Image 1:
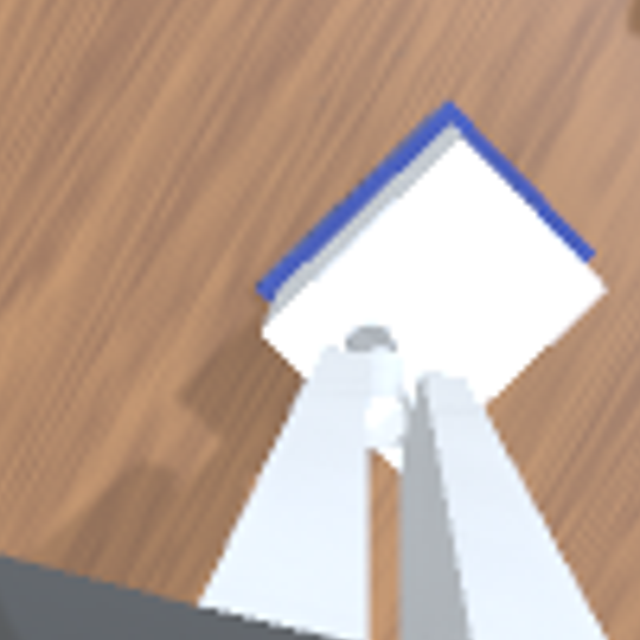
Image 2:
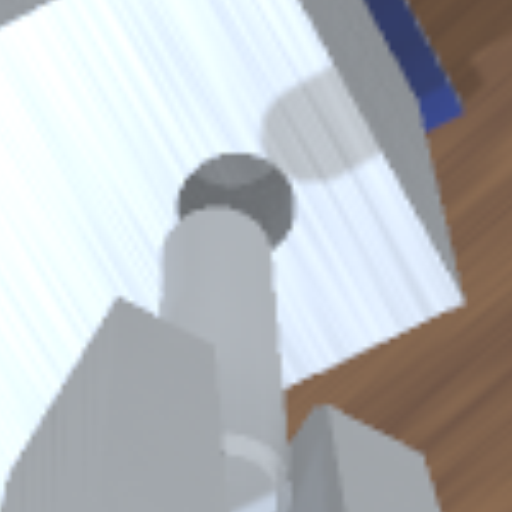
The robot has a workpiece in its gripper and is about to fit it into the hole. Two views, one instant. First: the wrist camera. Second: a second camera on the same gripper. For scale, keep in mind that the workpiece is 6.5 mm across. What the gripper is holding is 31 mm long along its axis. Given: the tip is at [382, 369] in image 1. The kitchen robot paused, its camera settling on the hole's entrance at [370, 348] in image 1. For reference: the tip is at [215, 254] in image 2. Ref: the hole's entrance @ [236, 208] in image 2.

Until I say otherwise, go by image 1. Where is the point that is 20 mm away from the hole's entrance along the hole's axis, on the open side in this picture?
[368, 378]
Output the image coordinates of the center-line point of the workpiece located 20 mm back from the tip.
[382, 403]
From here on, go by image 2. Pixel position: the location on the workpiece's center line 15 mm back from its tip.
[220, 360]
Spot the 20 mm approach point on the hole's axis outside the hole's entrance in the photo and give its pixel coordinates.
[243, 340]
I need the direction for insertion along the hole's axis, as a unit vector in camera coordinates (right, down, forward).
[0.08, -0.41, 0.91]
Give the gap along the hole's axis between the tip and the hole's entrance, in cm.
1.05
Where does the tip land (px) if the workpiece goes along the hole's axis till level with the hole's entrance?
[213, 189]
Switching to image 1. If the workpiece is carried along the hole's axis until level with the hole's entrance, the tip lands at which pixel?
[382, 354]
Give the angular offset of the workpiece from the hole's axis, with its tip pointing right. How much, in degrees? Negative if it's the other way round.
0
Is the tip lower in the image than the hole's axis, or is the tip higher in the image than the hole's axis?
Lower
